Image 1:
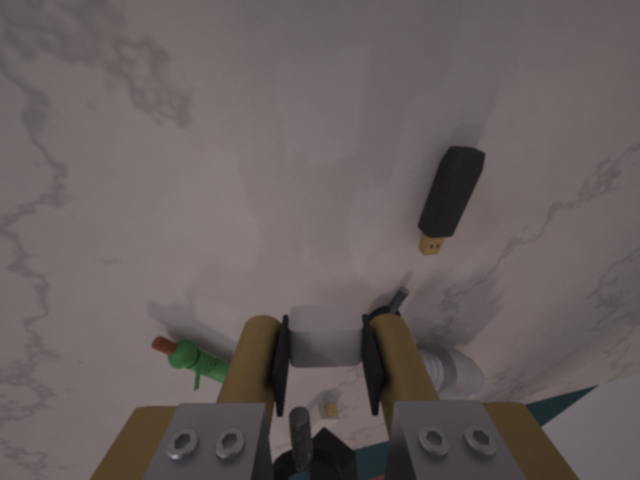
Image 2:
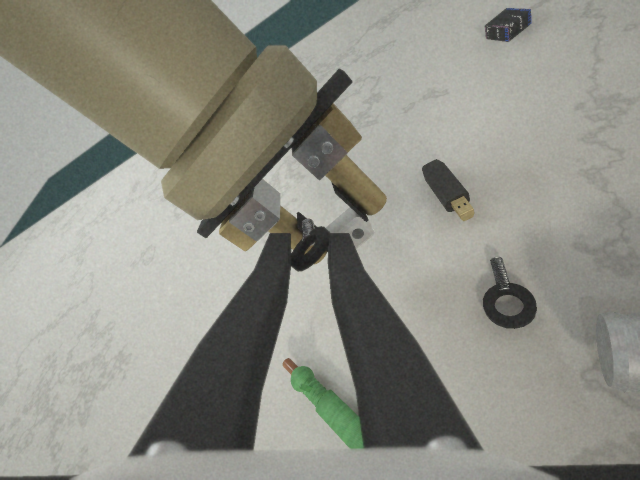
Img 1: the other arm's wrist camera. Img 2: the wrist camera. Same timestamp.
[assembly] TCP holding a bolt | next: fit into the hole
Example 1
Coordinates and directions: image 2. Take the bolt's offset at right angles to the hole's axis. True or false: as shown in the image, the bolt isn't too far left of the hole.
False
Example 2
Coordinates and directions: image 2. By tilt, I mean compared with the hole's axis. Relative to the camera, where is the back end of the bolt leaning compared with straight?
Toward the camera
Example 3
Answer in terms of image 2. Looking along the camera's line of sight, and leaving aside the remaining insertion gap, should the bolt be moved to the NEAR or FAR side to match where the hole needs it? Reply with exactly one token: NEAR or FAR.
FAR
